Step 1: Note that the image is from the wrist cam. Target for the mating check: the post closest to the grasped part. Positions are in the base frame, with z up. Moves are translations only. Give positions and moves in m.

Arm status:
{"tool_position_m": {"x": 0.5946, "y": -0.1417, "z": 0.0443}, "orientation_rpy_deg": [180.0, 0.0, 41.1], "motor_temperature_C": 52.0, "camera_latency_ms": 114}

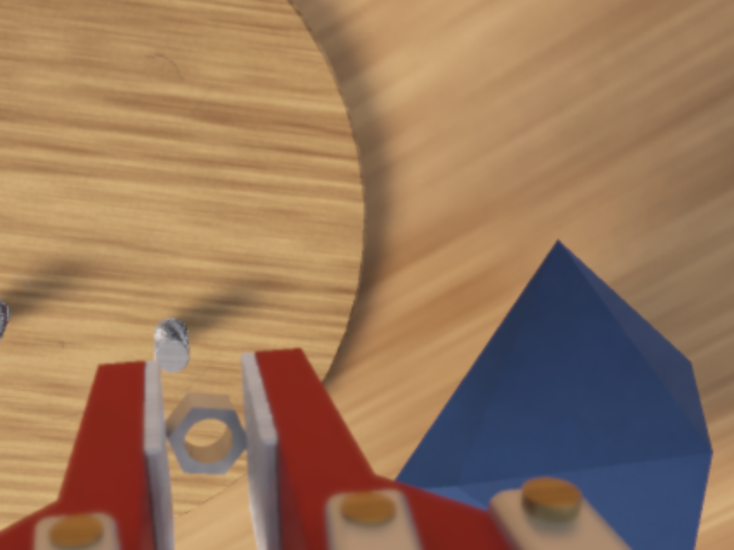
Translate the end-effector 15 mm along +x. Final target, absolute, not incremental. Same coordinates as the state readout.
{"x": 0.6096, "y": -0.1417, "z": 0.0443}
